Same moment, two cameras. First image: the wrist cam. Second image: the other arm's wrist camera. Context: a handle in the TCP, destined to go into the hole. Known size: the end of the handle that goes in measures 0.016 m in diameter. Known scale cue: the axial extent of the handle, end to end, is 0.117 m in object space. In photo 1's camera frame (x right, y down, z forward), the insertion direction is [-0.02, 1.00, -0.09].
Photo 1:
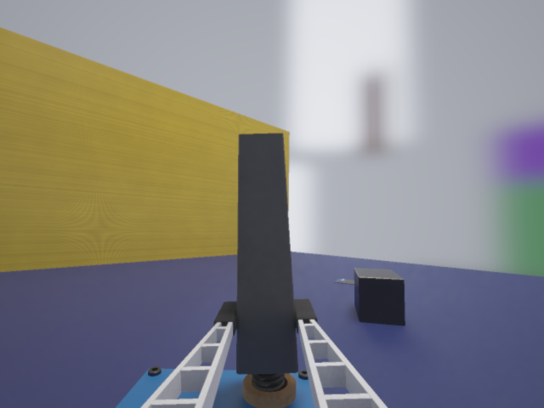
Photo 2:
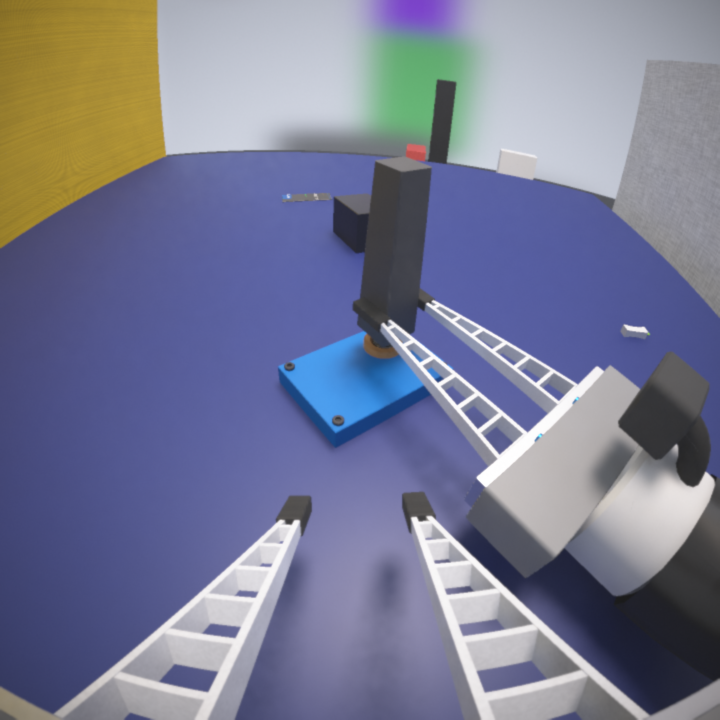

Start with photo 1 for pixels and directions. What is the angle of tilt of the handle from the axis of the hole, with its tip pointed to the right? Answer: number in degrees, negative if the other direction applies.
3
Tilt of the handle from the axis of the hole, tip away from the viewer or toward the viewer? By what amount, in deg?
3° away
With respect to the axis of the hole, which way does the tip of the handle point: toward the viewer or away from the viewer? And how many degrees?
3° away
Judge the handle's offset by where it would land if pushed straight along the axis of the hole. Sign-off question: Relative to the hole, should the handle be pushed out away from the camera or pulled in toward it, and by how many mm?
Out away from the camera, 1.6 mm
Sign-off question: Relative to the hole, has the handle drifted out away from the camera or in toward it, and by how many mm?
In toward the camera, 1.6 mm
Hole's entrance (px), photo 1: x=269, y=381
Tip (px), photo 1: x=268, y=382
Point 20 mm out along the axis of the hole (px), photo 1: x=270, y=338
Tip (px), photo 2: x=384, y=341
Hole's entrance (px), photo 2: x=383, y=340
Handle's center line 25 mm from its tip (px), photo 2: x=387, y=310
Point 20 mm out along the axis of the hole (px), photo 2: x=386, y=314
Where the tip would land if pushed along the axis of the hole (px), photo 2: x=384, y=341
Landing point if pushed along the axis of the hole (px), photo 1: x=268, y=383
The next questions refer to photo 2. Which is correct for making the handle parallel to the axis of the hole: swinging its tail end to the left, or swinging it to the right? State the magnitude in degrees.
0°
